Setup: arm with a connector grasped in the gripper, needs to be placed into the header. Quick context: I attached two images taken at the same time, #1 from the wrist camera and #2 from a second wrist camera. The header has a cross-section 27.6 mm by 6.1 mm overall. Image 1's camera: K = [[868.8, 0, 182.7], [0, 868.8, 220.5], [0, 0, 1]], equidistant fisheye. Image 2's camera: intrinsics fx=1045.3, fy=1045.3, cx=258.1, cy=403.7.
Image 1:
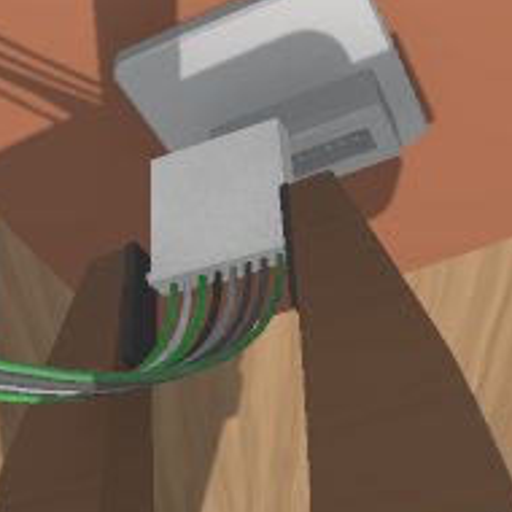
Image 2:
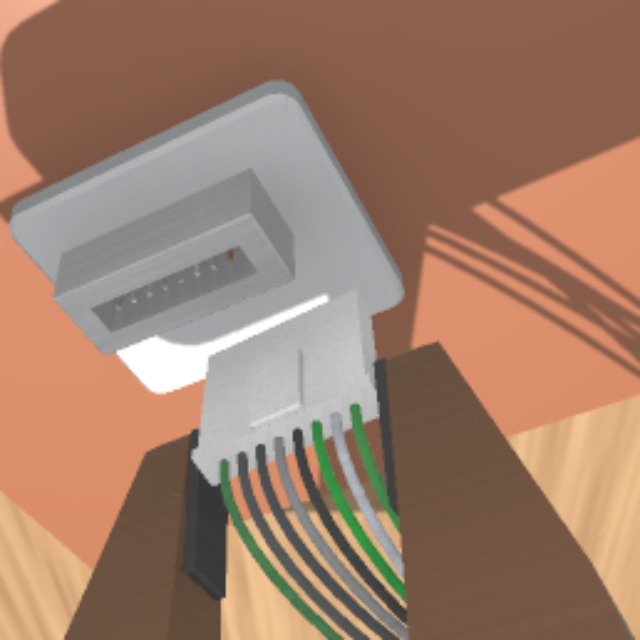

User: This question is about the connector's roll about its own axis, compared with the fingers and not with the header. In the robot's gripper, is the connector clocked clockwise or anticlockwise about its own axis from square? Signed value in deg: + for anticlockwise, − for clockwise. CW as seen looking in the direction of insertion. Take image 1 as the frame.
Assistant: 0
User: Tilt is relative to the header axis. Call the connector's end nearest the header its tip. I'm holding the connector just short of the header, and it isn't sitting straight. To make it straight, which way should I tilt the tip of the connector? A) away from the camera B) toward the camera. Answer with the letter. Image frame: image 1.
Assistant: A
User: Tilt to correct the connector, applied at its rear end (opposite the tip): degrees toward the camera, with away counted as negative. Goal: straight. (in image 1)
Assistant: 12°
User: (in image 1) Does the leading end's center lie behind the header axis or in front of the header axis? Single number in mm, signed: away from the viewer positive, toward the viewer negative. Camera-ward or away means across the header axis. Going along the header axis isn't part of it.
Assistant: -9
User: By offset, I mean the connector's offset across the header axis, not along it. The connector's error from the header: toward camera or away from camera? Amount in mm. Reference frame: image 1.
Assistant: Toward camera, 9 mm.
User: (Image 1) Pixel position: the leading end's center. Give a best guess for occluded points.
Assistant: (218,145)
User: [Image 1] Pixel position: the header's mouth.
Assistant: (308,160)
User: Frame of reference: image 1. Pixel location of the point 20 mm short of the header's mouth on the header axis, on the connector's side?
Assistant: (319,234)
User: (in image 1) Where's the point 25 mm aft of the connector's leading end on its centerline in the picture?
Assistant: (224,259)
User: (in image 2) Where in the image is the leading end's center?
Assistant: (288,334)
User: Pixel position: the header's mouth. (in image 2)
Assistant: (172,290)
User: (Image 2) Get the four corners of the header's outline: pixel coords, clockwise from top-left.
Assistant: (90,308), (239,245), (258,272), (111,332)
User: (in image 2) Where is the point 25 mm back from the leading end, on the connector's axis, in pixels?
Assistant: (288,426)
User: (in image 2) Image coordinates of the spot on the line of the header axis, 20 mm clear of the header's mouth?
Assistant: (165,380)
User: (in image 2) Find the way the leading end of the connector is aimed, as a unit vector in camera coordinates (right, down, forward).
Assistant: [0.02, -0.58, 0.81]
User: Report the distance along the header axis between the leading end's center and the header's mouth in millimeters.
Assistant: 3 mm
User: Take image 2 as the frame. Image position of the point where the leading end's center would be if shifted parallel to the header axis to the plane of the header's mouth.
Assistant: (287,321)
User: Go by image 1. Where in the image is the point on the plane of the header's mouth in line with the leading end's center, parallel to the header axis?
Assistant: (218,134)
